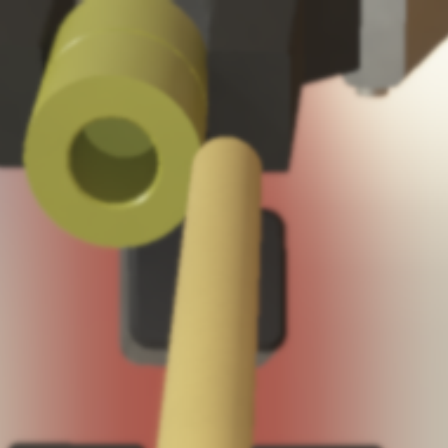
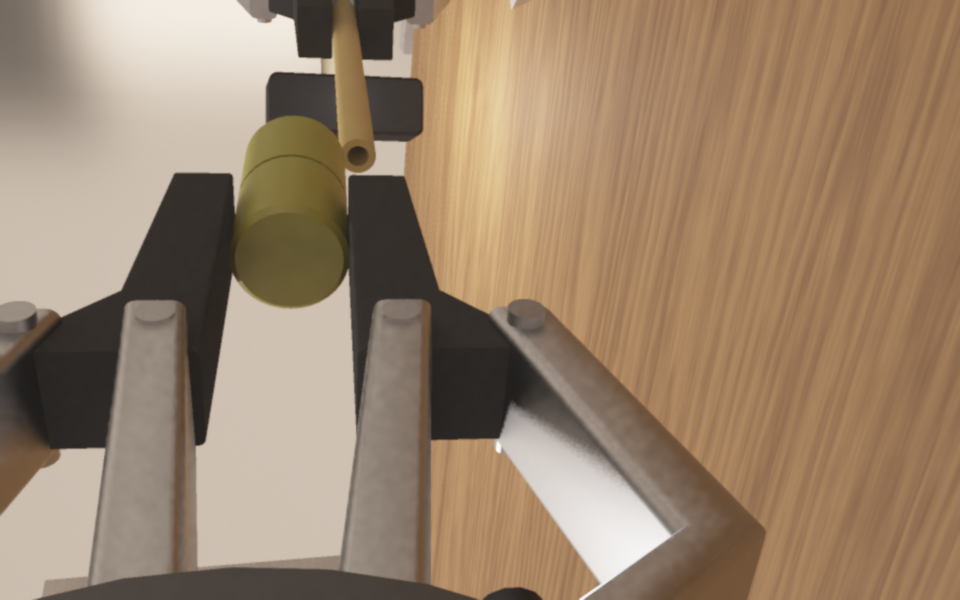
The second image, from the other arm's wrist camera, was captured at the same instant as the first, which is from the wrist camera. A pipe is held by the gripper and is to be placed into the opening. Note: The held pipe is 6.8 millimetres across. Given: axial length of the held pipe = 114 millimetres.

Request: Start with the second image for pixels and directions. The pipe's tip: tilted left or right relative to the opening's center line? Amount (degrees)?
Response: 0 degrees
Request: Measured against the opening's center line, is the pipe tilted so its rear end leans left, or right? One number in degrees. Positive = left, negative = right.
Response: 0
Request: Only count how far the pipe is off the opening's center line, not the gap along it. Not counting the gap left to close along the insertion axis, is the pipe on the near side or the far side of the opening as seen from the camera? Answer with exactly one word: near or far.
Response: far
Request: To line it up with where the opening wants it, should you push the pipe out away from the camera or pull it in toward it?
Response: Pull in
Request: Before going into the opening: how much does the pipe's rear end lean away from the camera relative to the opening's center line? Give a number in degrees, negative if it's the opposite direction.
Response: 1
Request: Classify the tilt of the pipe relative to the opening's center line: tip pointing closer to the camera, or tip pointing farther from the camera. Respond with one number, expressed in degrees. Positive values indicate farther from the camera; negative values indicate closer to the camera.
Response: -1
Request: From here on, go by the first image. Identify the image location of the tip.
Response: (227, 171)
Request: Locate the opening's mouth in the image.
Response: (113, 162)
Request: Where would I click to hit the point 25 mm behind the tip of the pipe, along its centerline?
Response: (221, 250)
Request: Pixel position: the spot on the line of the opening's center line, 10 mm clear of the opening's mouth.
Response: (108, 193)
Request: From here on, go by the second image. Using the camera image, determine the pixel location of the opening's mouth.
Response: (295, 162)
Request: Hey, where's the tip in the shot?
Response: (358, 156)
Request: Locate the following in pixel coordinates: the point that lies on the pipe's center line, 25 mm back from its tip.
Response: (353, 112)
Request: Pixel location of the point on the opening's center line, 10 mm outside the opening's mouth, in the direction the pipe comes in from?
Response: (296, 141)
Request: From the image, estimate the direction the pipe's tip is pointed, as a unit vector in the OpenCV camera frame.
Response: [0.13, 0.48, -0.87]
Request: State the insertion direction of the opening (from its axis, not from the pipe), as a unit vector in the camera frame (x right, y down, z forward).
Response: [0.13, 0.50, -0.86]
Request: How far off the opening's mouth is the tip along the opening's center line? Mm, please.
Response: 7 mm
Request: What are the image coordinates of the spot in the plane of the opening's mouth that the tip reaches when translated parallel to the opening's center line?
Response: (359, 171)
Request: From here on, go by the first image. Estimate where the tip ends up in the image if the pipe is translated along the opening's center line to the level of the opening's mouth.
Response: (228, 150)
